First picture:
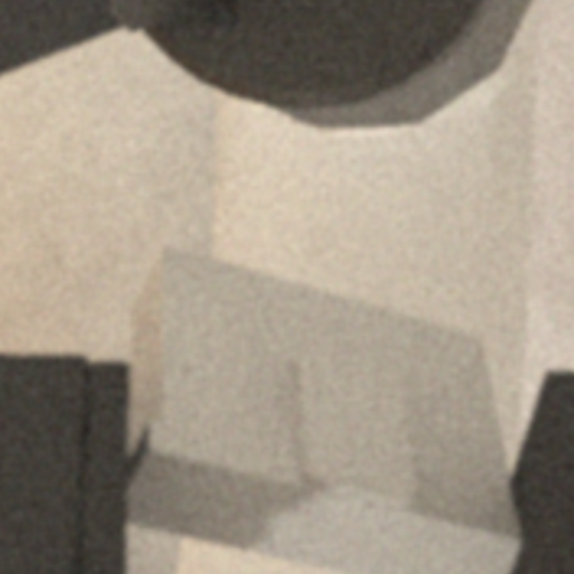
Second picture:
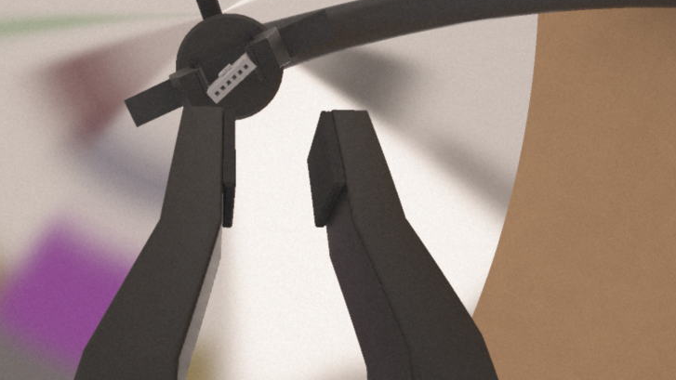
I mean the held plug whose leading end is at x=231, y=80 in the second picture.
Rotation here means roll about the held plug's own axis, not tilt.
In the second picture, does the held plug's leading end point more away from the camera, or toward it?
Toward

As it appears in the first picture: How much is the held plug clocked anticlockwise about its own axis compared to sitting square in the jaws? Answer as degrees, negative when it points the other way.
-19

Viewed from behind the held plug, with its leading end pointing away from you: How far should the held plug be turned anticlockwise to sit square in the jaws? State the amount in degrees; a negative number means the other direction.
19

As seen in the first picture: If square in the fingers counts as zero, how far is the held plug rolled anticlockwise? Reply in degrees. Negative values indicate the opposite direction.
-19

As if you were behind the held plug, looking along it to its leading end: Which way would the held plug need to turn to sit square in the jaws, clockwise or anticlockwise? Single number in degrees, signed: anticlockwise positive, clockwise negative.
19
